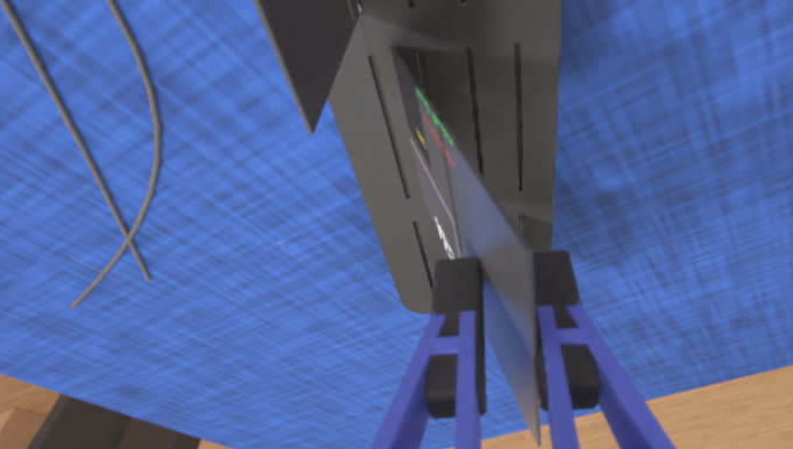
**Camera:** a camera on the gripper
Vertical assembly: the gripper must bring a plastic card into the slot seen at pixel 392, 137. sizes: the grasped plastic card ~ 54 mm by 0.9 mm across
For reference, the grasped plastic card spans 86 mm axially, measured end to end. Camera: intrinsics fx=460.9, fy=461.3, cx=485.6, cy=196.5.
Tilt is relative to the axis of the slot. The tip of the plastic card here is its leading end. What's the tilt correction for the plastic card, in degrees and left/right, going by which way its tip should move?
16° right
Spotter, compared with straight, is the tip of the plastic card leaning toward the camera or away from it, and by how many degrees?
Away from the camera, 13°
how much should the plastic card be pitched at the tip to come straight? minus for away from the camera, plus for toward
+13°
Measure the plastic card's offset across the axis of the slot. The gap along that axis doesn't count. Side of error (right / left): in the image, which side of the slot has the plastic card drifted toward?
Right
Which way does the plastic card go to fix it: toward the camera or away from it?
Away from the camera, 4.9 mm.
